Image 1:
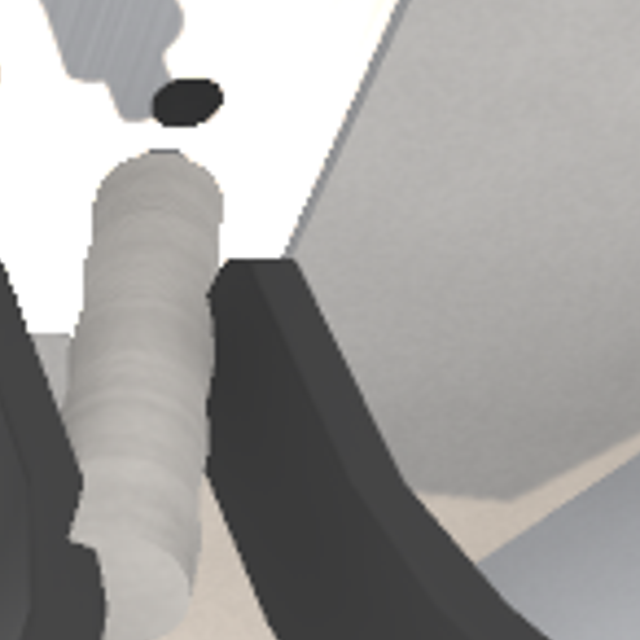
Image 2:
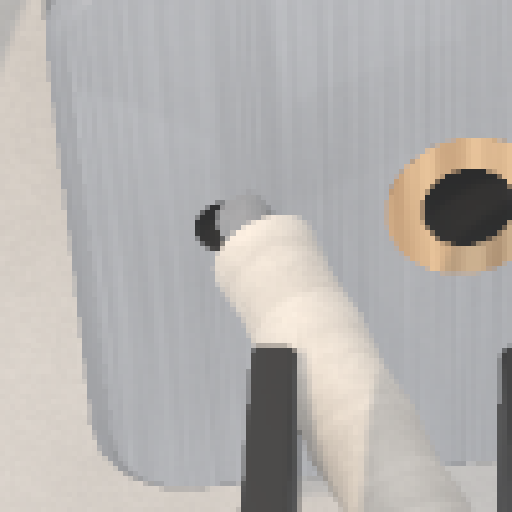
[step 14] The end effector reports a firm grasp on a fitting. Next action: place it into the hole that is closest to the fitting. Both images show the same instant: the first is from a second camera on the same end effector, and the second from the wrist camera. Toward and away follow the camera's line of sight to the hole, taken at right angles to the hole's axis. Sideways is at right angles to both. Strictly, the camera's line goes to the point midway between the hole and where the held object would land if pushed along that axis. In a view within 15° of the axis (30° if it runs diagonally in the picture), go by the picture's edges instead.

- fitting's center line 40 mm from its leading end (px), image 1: (120, 531)
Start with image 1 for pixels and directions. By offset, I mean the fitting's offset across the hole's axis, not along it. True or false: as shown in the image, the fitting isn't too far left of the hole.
False
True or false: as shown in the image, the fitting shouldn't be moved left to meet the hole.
True
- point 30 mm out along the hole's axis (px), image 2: (256, 496)
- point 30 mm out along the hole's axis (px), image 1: (298, 439)
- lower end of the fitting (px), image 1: (162, 172)
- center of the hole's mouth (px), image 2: (224, 227)
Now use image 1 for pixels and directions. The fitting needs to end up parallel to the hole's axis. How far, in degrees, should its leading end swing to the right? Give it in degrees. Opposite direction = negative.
-10
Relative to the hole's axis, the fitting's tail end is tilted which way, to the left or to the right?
left
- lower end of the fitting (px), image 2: (241, 212)
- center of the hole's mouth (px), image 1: (187, 102)
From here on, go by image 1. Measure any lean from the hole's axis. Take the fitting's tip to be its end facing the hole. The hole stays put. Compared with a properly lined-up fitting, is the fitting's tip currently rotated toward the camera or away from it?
The tip is rotated 17° away from the camera.
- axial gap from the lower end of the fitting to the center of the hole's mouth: 3.1 mm
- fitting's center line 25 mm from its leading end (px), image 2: (377, 461)
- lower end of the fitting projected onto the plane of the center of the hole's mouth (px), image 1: (153, 141)
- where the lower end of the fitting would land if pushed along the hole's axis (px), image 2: (237, 188)
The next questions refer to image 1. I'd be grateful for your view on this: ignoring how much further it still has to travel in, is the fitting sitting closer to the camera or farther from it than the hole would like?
farther
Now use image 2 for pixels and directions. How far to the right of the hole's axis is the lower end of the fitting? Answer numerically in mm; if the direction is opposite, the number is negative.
1.4
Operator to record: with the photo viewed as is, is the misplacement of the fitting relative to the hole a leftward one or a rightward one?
Rightward
